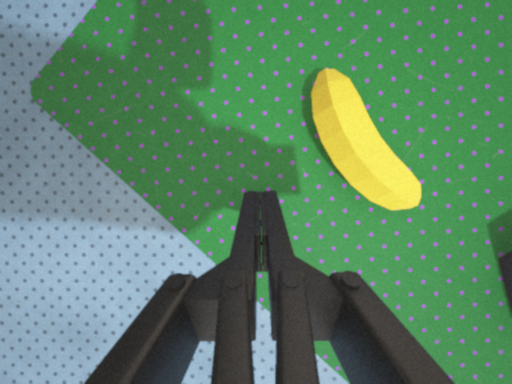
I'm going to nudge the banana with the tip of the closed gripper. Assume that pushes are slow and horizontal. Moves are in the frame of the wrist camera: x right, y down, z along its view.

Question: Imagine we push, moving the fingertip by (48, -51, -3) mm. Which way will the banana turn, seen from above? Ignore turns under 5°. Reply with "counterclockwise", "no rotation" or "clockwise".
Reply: clockwise

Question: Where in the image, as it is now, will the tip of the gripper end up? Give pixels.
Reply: (350, 113)
